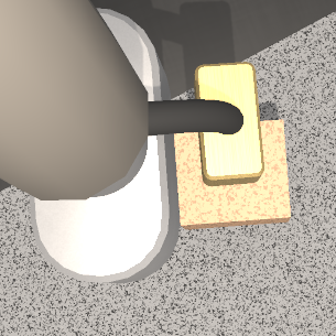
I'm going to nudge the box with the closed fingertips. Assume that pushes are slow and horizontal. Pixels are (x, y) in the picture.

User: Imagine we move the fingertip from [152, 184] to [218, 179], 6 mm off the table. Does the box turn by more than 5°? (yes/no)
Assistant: no
